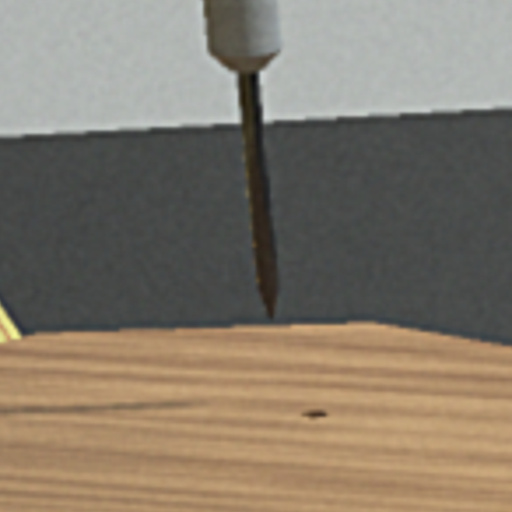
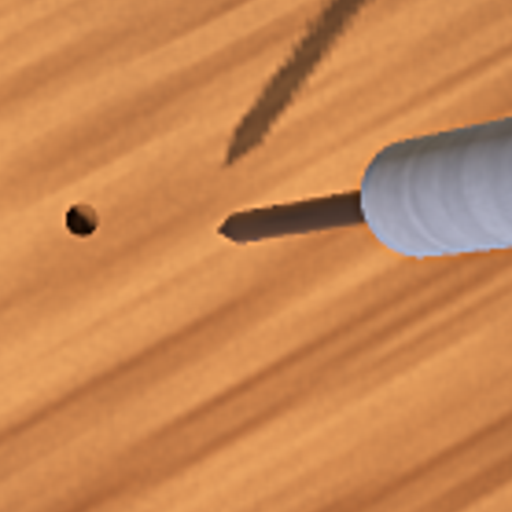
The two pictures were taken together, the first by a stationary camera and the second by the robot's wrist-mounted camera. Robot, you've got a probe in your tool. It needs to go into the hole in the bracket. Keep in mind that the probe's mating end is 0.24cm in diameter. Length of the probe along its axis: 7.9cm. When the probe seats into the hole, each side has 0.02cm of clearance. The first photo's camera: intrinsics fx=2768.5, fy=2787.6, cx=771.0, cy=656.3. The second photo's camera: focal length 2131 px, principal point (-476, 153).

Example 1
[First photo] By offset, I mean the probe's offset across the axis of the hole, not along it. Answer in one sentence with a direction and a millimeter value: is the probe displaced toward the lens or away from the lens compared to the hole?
It is displaced 6.4 mm away from the lens.
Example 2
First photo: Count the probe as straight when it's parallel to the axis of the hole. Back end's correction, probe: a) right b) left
a
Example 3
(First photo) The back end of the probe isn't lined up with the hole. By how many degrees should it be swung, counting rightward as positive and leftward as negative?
+3°
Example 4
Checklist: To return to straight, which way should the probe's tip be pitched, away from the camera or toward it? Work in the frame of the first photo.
The tip should be pitched 3° toward the camera.
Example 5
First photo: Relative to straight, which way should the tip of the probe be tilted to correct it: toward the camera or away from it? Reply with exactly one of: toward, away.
toward
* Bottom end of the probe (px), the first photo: (271, 319)
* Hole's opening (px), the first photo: (314, 414)
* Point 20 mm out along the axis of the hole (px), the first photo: (305, 228)
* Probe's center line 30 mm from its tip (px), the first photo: (244, 38)
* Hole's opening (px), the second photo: (81, 219)
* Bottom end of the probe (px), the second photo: (219, 230)
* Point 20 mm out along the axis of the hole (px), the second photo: (189, 215)
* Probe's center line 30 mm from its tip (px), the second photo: (427, 196)
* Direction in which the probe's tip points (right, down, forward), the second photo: [-0.12, 0.11, 0.99]
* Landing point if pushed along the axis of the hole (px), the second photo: (169, 232)
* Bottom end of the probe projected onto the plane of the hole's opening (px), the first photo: (275, 401)
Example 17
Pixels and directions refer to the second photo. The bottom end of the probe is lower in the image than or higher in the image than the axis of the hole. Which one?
Lower
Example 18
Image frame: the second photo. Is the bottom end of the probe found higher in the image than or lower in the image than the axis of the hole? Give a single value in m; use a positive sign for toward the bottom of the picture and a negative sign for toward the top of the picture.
0.0012
